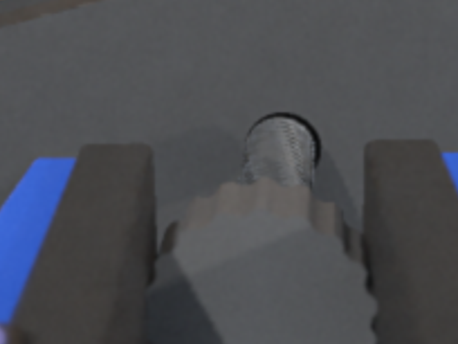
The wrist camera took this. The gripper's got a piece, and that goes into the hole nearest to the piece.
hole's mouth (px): (283, 148)
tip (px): (279, 148)
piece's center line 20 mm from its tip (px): (270, 225)
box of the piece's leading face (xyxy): [246, 117, 313, 180]
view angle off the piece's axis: 21°
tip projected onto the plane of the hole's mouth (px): (282, 126)
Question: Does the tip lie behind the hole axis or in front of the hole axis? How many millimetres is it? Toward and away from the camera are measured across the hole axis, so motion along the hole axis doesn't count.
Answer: 3 mm in front
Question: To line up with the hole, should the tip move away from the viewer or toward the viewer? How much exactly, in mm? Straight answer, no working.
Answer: 3 mm away
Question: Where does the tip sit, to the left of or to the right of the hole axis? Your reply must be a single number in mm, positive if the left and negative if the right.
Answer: 0
